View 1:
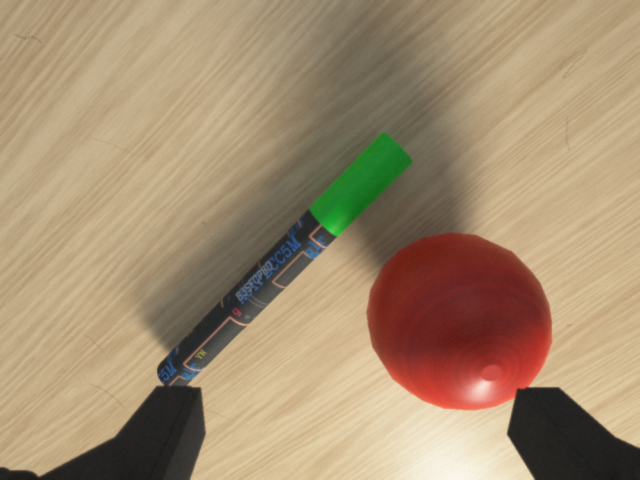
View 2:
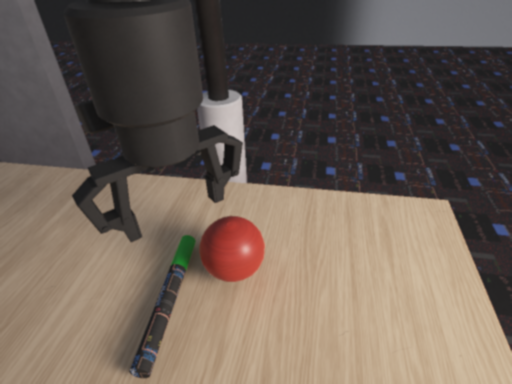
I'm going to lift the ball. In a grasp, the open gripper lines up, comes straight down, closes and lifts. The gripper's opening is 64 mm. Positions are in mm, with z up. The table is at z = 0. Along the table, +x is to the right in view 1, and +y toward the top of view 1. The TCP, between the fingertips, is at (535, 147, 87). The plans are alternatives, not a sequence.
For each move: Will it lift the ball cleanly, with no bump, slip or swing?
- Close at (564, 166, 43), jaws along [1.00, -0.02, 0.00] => No
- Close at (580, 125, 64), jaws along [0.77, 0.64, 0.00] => No
